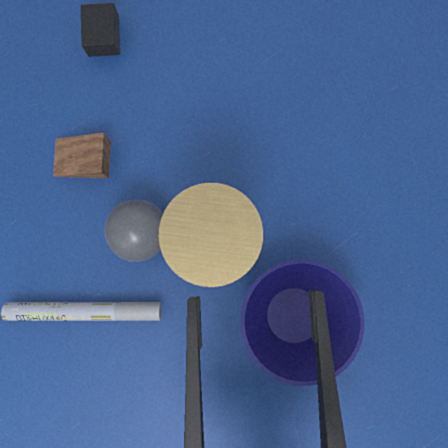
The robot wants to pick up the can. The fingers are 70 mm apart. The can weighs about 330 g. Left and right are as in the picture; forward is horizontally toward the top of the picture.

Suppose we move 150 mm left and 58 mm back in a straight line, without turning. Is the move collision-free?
Yes.
